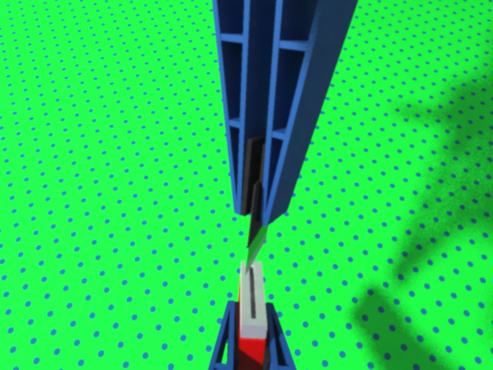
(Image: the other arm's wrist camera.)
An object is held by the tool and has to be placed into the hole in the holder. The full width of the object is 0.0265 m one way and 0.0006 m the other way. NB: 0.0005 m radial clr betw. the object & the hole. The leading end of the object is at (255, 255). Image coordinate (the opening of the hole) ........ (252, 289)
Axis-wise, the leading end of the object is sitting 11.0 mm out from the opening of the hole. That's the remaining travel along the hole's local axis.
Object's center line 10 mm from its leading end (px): (259, 229)
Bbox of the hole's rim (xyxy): [249, 265, 256, 318]
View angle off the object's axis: 59 deg
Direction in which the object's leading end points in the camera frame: [-0.11, 0.93, 0.35]
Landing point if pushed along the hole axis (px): (253, 282)
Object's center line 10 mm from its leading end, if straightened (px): (258, 229)
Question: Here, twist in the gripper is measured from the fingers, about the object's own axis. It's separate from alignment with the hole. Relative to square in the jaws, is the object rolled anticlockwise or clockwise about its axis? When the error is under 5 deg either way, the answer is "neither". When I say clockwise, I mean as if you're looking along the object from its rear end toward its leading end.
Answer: Anticlockwise
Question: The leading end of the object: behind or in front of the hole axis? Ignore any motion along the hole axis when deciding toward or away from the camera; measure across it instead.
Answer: Behind
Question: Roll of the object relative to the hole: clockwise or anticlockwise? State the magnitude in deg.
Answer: Clockwise, 18 deg
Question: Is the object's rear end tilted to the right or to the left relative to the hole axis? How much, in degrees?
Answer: Right, 2 deg
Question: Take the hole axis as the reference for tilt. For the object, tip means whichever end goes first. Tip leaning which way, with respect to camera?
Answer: Toward the camera.
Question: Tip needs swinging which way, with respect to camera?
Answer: Away from the camera.
